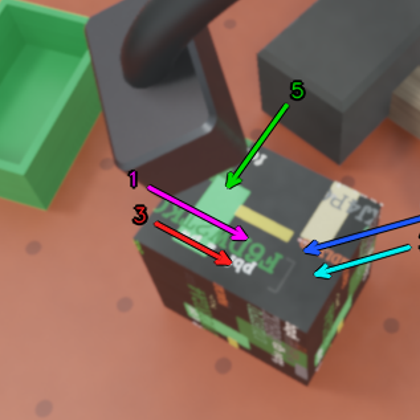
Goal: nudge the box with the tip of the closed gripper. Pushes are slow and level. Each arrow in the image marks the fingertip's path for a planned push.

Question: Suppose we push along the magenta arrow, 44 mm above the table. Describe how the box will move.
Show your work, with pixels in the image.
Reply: The push goes from (149, 187) to (245, 237).
In the image, it goes mostly right.
The center of mass is at (264, 259). Projected to the push's height, it's at (263, 250).
The push's line passes through the center of mass.
Pushing right, through the center of mass, slides it with almost no turn.
Answer: It slides along with almost no turn.
